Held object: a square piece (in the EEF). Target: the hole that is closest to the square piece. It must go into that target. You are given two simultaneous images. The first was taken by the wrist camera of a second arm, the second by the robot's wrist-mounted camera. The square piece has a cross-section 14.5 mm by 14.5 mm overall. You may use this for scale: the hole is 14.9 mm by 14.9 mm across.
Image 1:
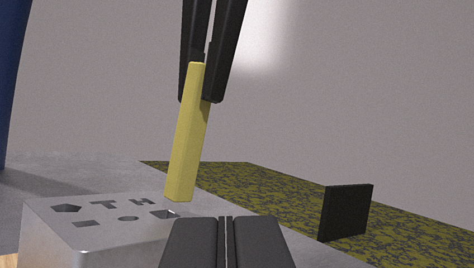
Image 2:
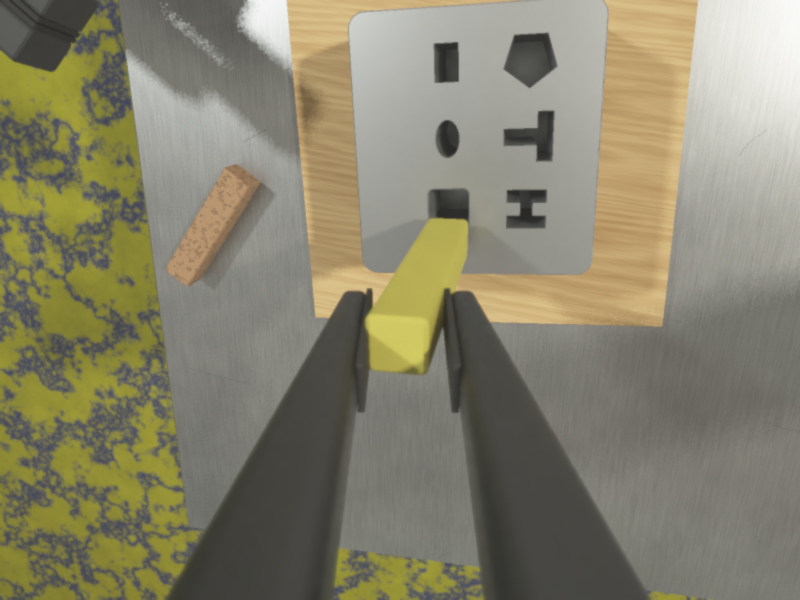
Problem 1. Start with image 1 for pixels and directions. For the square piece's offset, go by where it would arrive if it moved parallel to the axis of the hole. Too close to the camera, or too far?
Too far.
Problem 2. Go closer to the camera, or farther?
Closer.
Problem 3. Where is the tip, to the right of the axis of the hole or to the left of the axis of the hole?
Right
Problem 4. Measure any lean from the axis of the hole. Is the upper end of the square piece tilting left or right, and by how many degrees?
Right, 3 degrees
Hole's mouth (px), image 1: [164, 214]
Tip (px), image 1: [177, 199]
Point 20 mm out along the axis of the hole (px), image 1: [169, 183]
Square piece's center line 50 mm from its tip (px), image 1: [191, 124]
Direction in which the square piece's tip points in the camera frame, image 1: [-0.20, 0.98, 0.06]
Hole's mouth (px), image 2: [448, 209]
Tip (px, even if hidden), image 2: [447, 237]
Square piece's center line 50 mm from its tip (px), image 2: [424, 286]
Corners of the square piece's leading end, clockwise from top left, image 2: [430, 220], [465, 221], [464, 255], [430, 253]
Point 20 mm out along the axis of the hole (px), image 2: [442, 221]
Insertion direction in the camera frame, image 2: [0.18, -0.33, 0.93]
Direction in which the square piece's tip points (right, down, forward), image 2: [0.20, -0.37, 0.91]
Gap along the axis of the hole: 9.0 mm
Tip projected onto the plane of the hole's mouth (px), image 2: [450, 232]
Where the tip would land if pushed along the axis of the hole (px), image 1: [175, 212]
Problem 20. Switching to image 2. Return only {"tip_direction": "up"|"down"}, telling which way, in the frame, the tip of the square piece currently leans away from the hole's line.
{"tip_direction": "up"}
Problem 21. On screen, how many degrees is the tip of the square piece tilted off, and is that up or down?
3°, up
